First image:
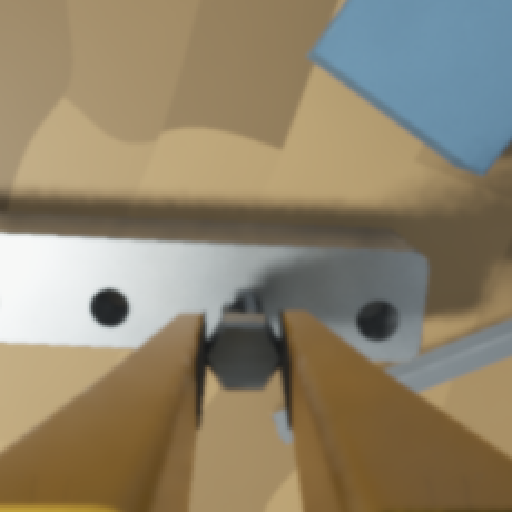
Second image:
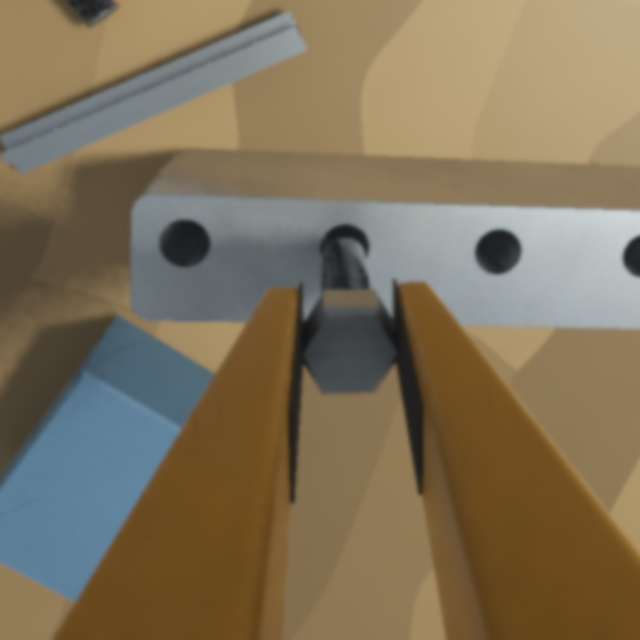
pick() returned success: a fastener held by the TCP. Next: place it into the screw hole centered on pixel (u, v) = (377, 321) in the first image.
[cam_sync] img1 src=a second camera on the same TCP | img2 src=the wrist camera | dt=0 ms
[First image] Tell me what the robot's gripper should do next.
Move the fastener 32 mm right and 15 mm away from the camera. Then slide it straight in.
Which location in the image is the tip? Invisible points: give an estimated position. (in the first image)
(243, 306)
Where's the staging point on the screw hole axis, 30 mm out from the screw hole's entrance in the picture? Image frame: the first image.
(399, 356)
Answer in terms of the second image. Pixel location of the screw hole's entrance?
(184, 243)
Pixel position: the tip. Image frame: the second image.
(343, 257)
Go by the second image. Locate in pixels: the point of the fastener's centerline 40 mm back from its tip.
(350, 349)
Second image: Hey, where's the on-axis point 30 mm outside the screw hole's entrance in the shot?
(150, 309)
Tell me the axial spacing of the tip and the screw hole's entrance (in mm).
0 mm
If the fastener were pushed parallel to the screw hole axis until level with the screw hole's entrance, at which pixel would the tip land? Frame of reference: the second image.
(343, 257)
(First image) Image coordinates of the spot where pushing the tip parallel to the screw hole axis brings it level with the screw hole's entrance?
(243, 306)
